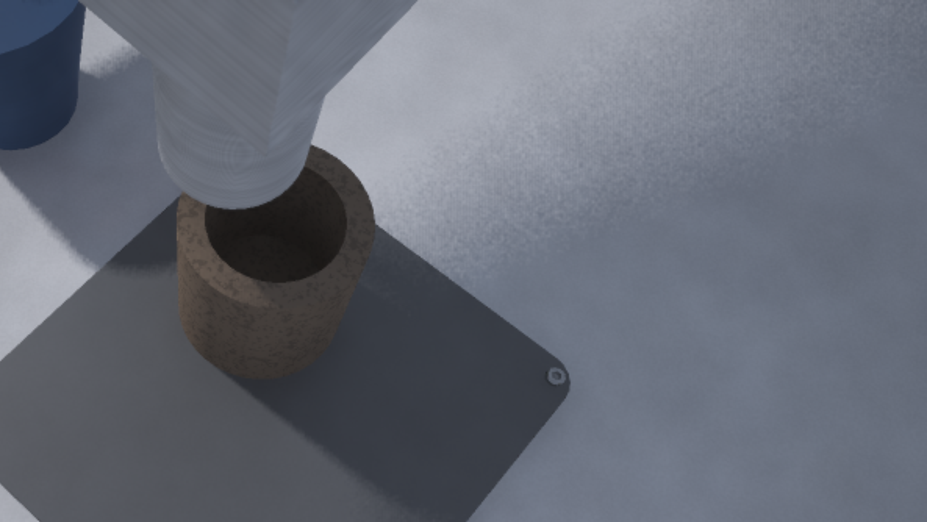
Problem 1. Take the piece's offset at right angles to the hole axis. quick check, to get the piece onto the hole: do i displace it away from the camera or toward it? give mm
toward the camera, 4.9 mm
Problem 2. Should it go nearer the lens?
Yes
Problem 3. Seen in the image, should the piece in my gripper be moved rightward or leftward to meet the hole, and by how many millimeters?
Rightward, 11.1 mm
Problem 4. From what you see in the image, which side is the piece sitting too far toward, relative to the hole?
The left
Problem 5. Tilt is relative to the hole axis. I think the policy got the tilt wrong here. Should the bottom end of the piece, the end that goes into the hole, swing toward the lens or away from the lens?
toward
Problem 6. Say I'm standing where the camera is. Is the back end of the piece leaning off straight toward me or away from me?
Toward
